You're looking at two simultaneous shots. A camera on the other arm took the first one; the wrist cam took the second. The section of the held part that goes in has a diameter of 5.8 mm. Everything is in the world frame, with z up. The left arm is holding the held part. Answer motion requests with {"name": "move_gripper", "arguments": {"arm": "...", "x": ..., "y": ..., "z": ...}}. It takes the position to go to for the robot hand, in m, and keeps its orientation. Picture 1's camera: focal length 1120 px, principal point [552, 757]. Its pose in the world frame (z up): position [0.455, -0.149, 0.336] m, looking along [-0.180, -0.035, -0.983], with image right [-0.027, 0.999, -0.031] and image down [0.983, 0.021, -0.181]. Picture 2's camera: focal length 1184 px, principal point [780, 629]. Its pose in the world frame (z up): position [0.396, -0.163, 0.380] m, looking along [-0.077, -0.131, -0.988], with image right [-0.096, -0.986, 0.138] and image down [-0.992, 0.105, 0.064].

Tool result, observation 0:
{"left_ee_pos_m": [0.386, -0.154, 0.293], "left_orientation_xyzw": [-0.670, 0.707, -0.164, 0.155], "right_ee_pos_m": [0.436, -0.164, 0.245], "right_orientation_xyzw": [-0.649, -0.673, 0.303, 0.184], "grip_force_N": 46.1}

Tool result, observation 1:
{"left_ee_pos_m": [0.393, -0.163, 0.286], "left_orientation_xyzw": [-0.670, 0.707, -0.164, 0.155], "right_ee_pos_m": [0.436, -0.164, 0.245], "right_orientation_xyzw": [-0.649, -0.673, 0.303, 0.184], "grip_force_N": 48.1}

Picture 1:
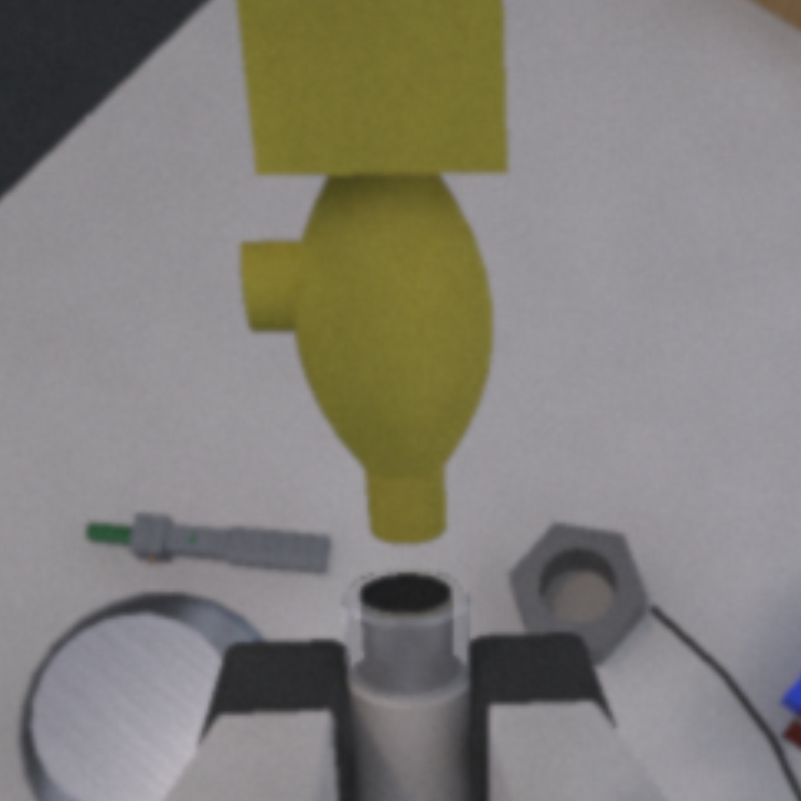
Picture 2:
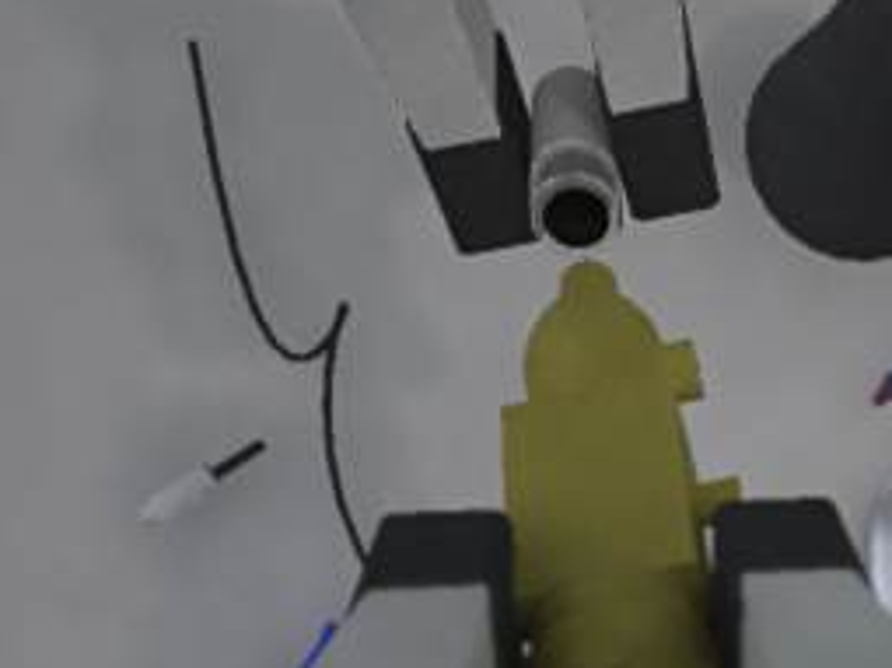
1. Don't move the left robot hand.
{"name": "move_gripper", "arguments": {"arm": "left", "x": 0.393, "y": -0.163, "z": 0.286}}
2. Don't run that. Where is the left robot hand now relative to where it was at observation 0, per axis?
[0.007, -0.009, -0.007]
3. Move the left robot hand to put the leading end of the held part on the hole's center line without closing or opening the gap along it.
{"name": "move_gripper", "arguments": {"arm": "left", "x": 0.397, "y": -0.162, "z": 0.290}}
